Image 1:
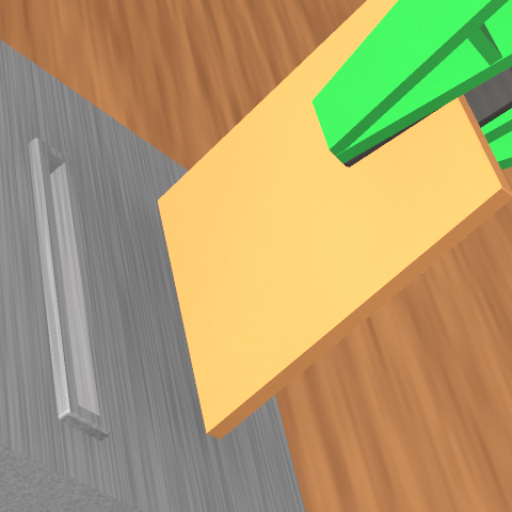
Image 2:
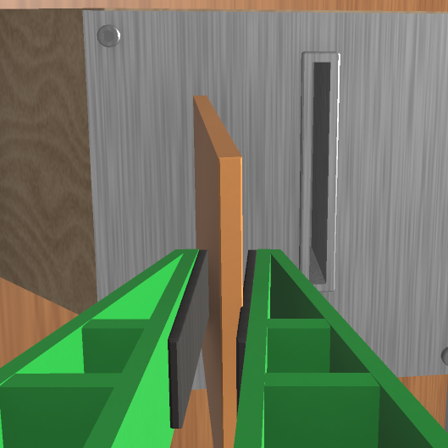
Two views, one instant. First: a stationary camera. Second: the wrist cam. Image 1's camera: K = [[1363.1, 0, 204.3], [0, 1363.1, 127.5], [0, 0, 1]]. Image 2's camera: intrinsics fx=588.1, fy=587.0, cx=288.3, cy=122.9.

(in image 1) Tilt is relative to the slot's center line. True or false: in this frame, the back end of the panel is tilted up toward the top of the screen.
True
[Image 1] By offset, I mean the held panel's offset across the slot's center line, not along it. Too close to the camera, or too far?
Too far.
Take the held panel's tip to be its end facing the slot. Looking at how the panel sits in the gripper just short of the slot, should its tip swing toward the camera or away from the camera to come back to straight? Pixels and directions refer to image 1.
Its tip should swing 4° toward the camera.
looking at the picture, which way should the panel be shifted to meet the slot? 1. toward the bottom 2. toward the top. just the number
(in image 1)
2
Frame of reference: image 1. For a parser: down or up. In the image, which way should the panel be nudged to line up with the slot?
up
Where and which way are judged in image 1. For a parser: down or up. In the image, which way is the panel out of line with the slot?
down
